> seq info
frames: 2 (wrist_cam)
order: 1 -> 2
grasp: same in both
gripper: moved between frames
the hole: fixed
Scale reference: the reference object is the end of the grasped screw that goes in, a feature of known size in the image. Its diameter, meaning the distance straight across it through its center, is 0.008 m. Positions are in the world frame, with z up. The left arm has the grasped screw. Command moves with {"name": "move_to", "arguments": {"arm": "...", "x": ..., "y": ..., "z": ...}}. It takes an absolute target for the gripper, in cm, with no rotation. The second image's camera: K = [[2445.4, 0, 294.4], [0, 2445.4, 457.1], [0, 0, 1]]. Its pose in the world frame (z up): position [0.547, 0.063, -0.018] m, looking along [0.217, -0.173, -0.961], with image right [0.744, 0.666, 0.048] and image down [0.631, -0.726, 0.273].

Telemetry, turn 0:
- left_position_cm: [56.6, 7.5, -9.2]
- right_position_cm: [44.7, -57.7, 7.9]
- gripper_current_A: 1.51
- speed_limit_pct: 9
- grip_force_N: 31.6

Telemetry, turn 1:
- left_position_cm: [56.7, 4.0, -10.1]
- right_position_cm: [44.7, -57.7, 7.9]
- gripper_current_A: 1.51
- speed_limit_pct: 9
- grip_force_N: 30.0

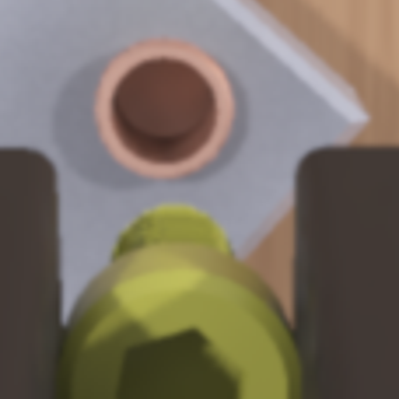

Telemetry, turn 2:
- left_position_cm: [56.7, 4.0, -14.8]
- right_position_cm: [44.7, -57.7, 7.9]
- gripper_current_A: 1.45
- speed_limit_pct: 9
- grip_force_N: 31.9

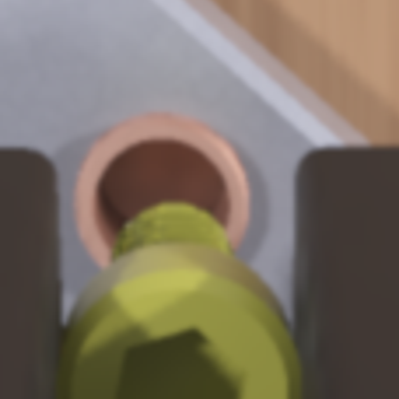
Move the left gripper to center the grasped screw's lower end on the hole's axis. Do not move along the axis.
{"name": "move_to", "arguments": {"arm": "left", "x": 56.6, "y": 4.0, "z": -14.8}}

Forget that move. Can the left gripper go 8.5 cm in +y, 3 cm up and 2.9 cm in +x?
{"name": "move_to", "arguments": {"arm": "left", "x": 59.6, "y": 12.5, "z": -11.8}}
